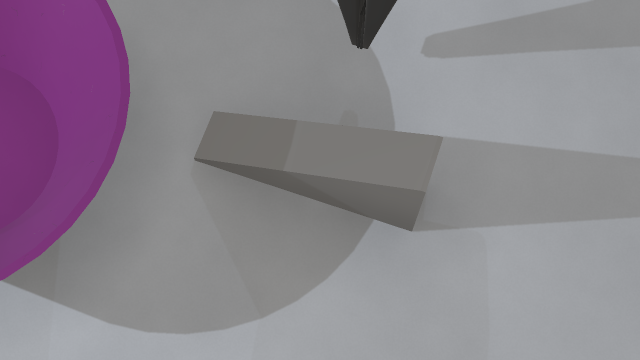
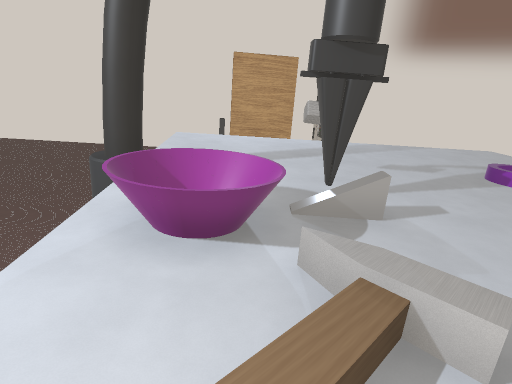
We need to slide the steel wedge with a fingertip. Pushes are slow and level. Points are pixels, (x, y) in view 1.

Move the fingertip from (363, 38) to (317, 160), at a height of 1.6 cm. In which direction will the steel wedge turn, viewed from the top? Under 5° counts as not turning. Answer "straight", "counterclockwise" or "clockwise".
counterclockwise
